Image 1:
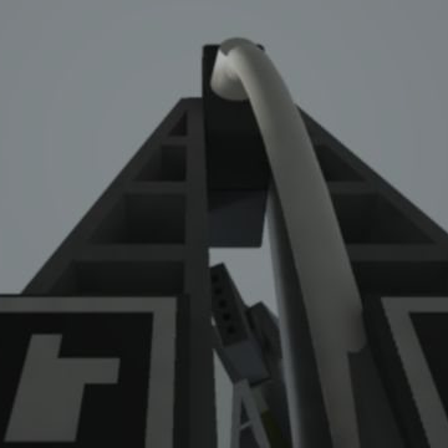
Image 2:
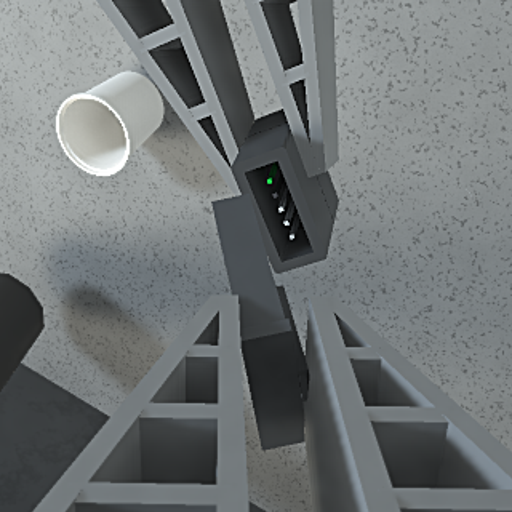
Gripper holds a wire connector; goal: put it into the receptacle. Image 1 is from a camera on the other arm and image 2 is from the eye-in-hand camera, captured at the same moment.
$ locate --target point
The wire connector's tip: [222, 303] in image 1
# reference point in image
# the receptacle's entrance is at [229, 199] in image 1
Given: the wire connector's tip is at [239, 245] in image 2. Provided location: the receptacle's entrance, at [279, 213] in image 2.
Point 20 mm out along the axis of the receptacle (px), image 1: [225, 272]
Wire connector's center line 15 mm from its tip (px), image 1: [236, 327]
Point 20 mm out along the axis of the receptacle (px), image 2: [259, 269]
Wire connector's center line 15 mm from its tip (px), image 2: [255, 312]
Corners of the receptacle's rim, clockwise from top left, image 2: [244, 172], [277, 160], [313, 252], [281, 262]
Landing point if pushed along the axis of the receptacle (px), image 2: [264, 185]
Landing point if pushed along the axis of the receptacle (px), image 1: [227, 224]

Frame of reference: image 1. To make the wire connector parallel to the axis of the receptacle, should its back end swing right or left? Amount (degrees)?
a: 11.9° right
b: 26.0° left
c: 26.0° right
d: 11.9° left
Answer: d

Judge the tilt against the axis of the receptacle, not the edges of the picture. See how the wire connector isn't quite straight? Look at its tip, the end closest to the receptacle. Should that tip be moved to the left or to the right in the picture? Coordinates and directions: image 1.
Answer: Right

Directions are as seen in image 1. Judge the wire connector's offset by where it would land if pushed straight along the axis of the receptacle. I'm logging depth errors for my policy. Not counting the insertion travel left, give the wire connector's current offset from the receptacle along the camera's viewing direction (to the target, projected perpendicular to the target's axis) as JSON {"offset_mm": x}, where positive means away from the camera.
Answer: {"offset_mm": -5.2}

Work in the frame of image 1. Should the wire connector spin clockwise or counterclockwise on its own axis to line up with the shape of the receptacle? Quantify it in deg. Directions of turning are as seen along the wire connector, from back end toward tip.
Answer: 14.0° counterclockwise

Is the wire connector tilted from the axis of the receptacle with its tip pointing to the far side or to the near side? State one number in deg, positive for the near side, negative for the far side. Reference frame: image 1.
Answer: 15.7

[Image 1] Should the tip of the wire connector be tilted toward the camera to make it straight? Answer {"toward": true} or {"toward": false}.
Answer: {"toward": false}

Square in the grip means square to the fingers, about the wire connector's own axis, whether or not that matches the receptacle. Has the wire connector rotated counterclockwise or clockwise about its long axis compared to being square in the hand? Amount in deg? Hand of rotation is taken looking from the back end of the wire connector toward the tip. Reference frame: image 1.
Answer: 10.6° counterclockwise

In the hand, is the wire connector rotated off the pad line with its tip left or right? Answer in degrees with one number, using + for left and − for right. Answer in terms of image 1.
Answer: 7.3

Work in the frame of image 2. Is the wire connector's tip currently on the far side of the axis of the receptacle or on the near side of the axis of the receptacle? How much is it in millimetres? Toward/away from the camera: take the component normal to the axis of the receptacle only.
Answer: 3.5 mm to the near side

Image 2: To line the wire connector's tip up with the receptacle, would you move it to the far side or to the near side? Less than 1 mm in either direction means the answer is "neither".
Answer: Far side
